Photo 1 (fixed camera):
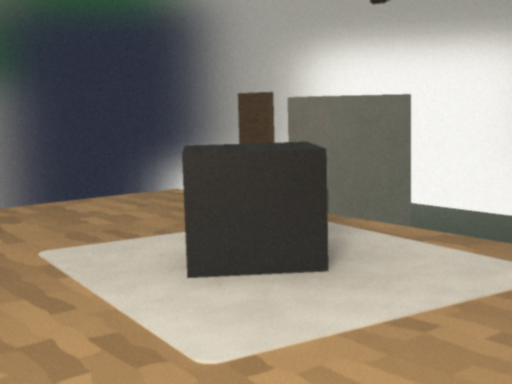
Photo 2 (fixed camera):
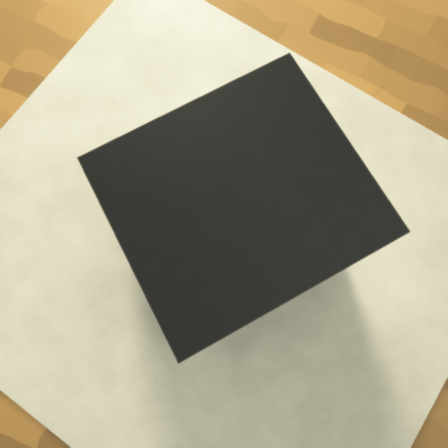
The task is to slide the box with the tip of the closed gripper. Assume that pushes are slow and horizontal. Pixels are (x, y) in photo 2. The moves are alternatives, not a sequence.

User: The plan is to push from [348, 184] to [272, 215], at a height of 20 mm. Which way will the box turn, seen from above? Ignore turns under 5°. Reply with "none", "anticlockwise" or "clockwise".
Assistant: none

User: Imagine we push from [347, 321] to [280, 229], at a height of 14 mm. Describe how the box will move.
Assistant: It slides, and turns counterclockwise by about 30° (seen from above).

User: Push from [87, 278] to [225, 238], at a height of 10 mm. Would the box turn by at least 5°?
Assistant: No

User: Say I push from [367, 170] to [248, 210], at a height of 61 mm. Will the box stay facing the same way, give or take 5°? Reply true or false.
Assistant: true

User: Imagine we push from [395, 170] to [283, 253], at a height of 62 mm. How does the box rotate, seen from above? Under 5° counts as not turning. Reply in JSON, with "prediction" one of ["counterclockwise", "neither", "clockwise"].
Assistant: {"prediction": "clockwise"}

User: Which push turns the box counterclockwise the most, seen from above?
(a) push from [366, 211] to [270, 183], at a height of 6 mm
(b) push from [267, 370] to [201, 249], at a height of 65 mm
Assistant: (a)
